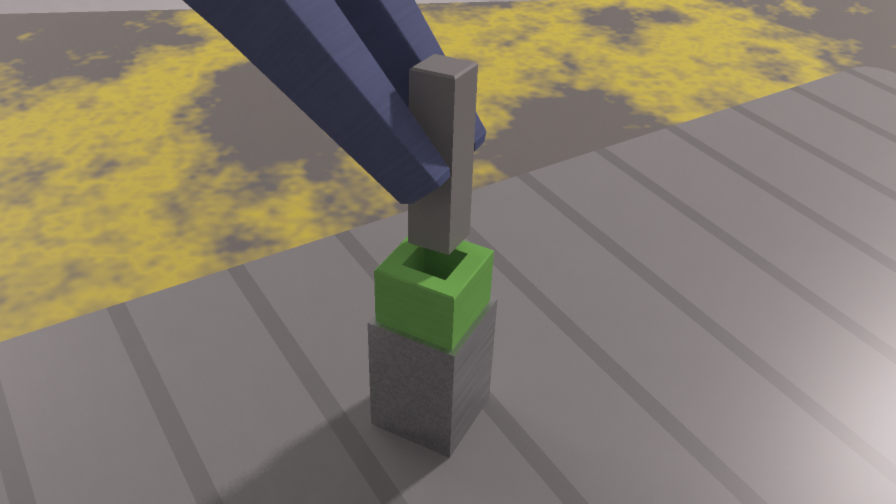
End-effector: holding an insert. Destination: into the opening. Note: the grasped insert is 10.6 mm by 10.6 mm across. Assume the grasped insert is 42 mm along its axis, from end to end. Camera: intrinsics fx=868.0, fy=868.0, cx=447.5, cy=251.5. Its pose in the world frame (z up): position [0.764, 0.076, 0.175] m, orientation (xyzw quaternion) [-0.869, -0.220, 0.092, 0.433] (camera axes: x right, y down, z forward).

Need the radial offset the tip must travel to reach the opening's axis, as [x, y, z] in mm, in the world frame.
[1.2, -4.0, 0.0]
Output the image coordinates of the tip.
[439, 240]
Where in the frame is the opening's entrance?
[435, 259]
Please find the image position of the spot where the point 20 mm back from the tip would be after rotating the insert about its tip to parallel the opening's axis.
[441, 166]
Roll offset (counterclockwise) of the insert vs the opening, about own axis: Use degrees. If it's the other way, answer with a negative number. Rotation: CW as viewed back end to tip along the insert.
0
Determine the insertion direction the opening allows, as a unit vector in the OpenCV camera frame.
[-0.03, 0.79, 0.61]
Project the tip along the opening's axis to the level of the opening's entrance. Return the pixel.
[438, 248]
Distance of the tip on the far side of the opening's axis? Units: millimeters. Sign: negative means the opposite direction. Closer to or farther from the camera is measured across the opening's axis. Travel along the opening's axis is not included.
4.1
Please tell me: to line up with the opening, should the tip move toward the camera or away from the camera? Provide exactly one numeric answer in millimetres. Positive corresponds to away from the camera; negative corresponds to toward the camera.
-4.1
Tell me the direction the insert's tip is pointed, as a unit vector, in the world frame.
[0.05, -0.09, -1.00]
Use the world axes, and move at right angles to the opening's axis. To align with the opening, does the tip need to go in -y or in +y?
-y
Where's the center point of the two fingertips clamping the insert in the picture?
[448, 172]
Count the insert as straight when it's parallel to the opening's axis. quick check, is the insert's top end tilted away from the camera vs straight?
yes
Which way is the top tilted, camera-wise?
Away from the camera.
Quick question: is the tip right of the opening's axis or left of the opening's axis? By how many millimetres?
0.8 mm right
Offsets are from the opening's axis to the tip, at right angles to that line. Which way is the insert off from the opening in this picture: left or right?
right
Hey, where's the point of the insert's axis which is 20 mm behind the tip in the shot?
[441, 162]
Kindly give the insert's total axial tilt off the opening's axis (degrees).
6
